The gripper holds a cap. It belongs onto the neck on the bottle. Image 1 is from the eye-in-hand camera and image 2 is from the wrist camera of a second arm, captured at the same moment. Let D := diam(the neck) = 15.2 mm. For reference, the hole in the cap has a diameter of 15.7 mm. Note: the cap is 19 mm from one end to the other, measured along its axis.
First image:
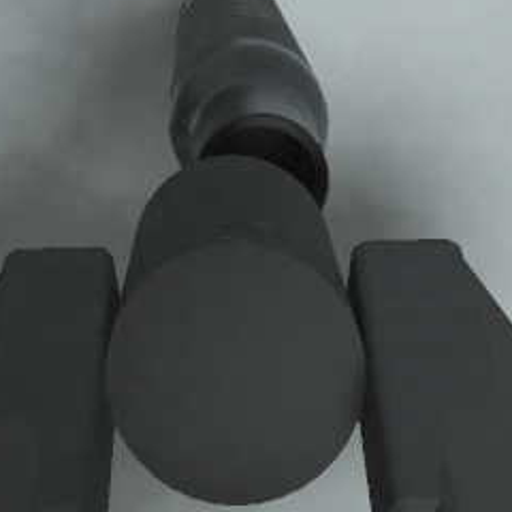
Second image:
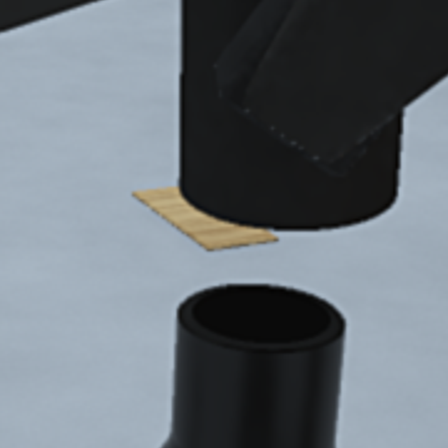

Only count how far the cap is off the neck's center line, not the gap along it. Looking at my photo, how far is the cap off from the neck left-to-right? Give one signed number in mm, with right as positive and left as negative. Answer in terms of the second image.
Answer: +1 mm
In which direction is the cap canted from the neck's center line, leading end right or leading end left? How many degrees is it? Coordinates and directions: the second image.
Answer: 1.7° right
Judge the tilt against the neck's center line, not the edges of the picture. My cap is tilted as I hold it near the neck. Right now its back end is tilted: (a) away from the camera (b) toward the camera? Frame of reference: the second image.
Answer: b
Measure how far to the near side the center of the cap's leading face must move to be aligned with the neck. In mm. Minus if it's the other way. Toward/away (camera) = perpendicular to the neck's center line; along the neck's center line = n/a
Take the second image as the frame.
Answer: -4
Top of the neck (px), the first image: (260, 182)
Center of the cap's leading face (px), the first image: (232, 252)
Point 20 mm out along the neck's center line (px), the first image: (279, 278)
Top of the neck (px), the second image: (261, 314)
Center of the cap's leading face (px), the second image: (287, 191)
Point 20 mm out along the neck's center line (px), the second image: (275, 99)
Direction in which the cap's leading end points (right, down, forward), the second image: [0.02, 0.92, 0.38]
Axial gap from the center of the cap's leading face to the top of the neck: 13 mm
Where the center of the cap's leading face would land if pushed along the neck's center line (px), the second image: (276, 332)
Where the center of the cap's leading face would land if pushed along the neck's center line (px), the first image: (226, 193)
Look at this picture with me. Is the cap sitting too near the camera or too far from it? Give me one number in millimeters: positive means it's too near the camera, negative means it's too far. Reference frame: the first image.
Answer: -1 mm
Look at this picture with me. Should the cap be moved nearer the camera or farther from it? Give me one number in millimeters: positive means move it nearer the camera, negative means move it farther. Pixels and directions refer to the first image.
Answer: +1 mm
